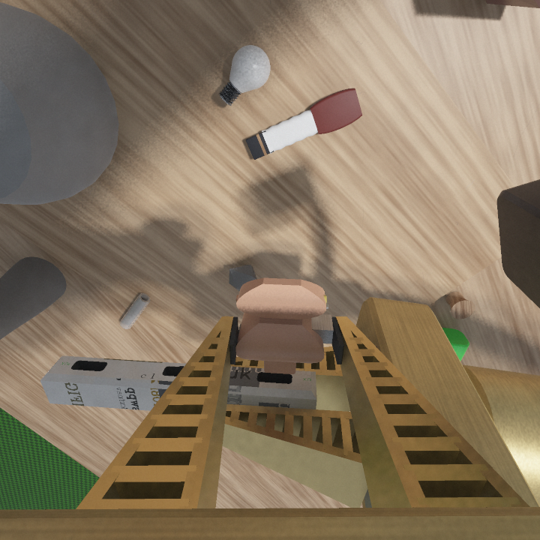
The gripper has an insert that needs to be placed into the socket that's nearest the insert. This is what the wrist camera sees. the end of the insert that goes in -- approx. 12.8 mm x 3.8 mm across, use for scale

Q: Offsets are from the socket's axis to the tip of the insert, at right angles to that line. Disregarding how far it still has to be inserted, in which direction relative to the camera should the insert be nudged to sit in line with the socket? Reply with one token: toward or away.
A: away

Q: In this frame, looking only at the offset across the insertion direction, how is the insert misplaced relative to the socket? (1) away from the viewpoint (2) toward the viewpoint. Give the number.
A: 2

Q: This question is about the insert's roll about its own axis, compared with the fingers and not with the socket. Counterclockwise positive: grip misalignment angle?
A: -4.8°

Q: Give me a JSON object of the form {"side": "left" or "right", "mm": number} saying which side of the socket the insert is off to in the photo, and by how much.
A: {"side": "right", "mm": 2.1}

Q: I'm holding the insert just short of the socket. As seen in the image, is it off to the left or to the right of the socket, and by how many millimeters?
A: To the right, 2.1 mm

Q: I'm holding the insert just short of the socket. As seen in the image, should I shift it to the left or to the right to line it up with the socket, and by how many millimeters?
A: To the left, 2.1 mm
